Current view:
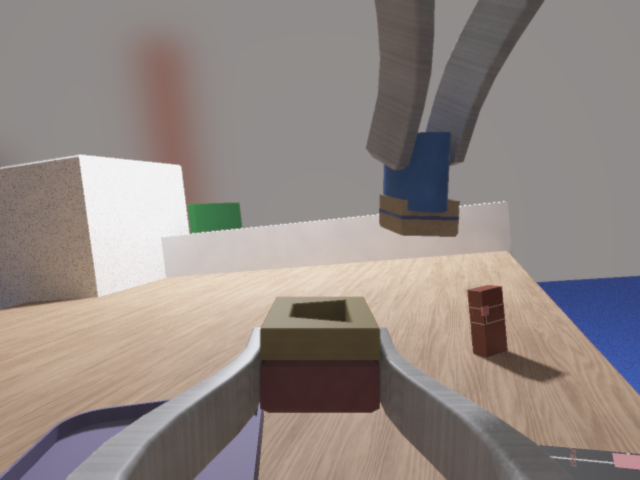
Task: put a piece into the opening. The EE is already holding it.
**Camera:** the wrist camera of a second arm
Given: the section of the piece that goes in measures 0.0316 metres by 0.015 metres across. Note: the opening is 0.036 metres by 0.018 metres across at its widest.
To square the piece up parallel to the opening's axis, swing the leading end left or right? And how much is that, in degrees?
Right, 1 degree

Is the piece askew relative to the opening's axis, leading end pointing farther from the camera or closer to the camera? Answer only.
Farther

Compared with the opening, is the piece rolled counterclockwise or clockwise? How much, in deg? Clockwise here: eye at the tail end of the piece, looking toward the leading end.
Counterclockwise, 13 degrees

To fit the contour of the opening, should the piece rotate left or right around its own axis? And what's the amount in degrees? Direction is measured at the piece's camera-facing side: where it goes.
Left, 13 degrees

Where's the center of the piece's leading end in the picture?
(411, 230)

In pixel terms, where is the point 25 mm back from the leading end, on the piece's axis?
(414, 149)

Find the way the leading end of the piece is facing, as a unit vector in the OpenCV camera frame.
[0.00, 0.99, 0.17]

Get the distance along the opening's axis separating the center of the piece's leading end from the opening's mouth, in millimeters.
25.4 mm

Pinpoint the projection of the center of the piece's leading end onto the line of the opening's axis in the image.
(319, 230)

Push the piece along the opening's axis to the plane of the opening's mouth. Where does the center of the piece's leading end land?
(411, 310)
